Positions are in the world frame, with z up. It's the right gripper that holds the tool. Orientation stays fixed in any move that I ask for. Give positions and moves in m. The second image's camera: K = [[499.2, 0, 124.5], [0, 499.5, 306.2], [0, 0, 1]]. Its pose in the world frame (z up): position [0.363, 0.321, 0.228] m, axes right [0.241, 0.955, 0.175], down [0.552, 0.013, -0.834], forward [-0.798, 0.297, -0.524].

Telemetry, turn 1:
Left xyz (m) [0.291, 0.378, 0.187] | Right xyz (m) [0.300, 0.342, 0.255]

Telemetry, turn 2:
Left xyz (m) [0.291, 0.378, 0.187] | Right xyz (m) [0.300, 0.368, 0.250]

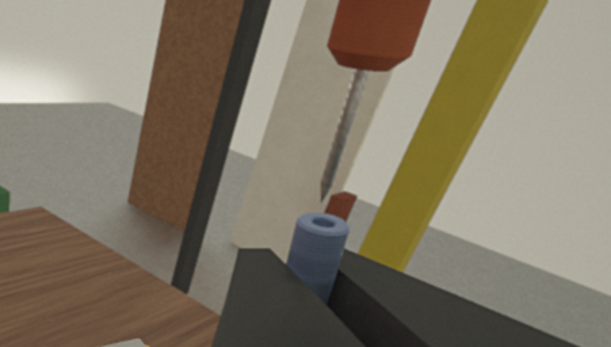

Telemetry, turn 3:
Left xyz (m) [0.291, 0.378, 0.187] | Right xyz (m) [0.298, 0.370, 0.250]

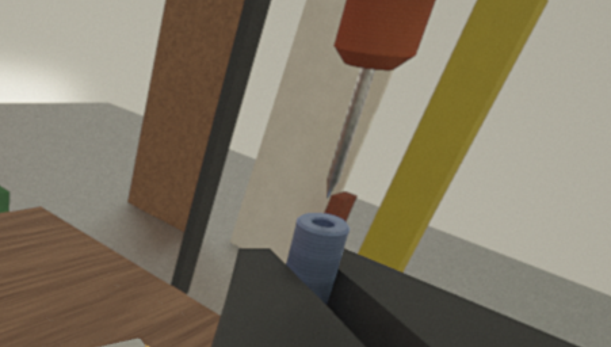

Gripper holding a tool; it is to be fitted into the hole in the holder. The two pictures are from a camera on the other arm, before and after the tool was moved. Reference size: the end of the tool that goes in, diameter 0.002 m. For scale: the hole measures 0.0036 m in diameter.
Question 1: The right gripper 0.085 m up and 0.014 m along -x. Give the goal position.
[0.284, 0.370, 0.335]
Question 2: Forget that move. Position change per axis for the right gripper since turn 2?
[-0.002, 0.002, 0.000]
